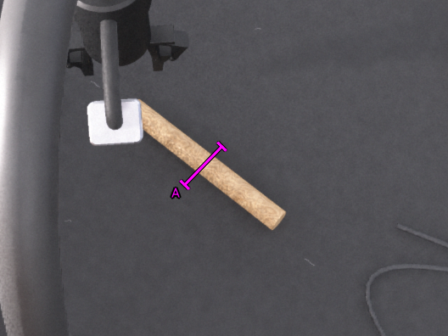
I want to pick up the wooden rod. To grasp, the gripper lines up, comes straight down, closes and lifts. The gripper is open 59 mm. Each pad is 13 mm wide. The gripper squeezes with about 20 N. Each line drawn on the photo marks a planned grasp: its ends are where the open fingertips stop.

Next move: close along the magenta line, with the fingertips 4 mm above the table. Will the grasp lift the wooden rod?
Yes
